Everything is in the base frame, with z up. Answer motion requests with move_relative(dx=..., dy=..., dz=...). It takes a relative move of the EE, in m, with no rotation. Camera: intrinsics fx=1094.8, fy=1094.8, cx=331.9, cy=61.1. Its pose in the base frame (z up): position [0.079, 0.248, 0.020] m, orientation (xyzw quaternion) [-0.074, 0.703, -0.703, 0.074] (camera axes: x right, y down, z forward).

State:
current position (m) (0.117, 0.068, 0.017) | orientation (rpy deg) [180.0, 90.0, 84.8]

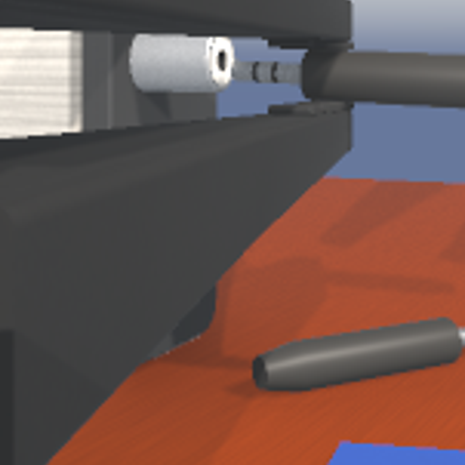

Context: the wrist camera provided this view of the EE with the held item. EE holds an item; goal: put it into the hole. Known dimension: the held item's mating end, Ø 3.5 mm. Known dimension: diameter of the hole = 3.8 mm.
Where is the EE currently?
(0.117, 0.068, 0.017)

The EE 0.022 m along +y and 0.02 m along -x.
move_relative(dx=-0.020, dy=0.022, dz=0.000)
